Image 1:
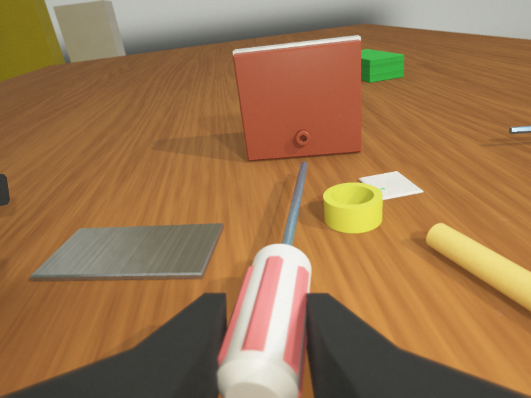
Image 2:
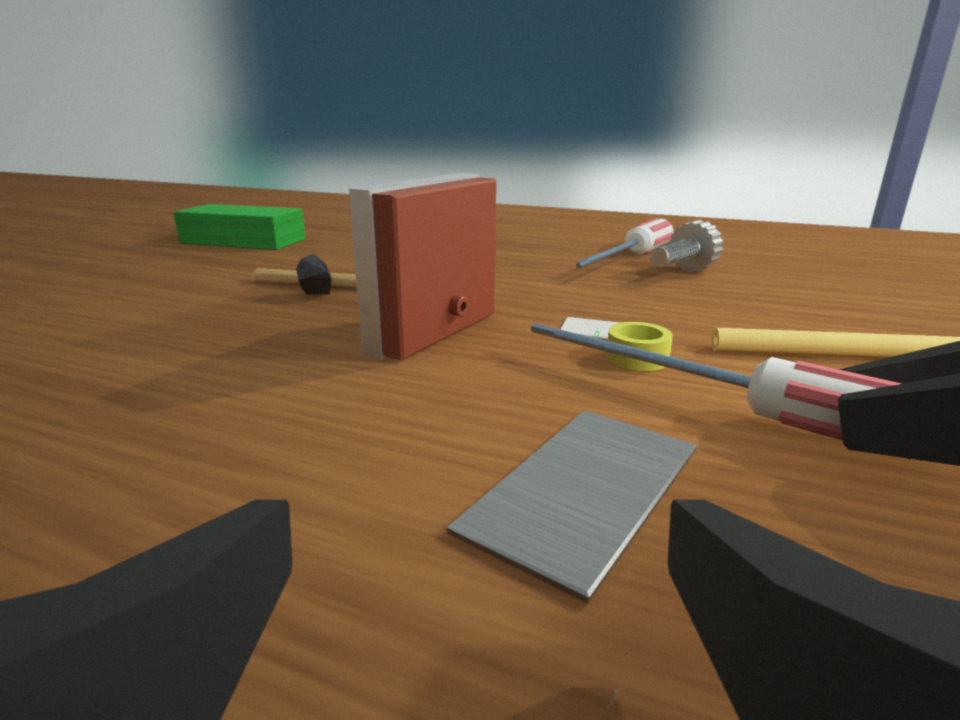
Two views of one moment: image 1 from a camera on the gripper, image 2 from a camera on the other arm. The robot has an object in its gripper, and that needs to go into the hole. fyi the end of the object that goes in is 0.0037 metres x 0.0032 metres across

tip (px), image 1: [304, 164]
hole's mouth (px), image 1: [303, 138]
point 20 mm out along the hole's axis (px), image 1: [303, 151]
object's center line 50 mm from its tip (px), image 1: [293, 215]
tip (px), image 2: [533, 327]
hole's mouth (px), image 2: [463, 306]
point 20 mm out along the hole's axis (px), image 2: [506, 315]
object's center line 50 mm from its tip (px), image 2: [660, 360]
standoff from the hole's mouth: 0.0317 m
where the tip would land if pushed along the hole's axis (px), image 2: [463, 312]
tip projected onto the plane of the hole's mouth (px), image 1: [303, 142]
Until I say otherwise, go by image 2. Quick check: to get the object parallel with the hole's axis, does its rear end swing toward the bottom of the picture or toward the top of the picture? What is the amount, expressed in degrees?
up, 2°
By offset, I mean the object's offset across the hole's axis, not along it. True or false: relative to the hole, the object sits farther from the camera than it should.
True
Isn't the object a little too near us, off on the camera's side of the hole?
No
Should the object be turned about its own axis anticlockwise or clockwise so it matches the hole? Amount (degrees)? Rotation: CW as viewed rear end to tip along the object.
Can't tell exactly from this view: somewhere between 0° and 35° anticlockwise. I'd look again from closer, or from another side.
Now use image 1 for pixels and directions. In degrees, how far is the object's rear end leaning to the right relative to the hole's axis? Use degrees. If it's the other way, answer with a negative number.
-5
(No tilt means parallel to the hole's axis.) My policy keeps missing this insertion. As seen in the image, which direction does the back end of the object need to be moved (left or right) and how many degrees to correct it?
Right, 5 degrees
